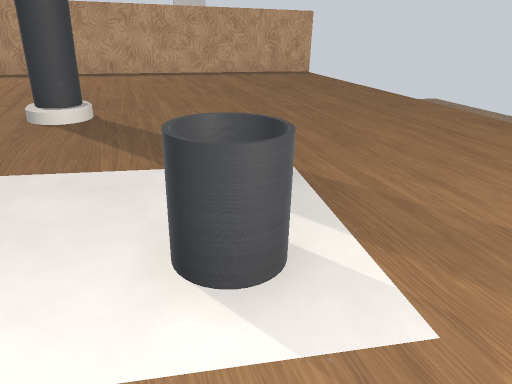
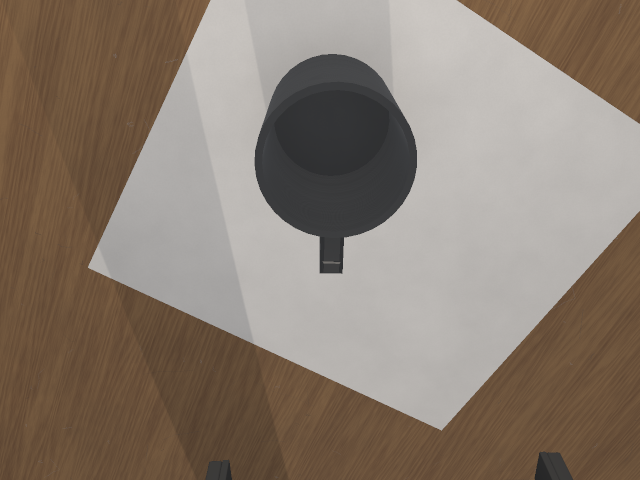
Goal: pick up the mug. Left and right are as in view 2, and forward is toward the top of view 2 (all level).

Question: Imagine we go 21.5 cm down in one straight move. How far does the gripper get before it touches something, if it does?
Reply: All the way
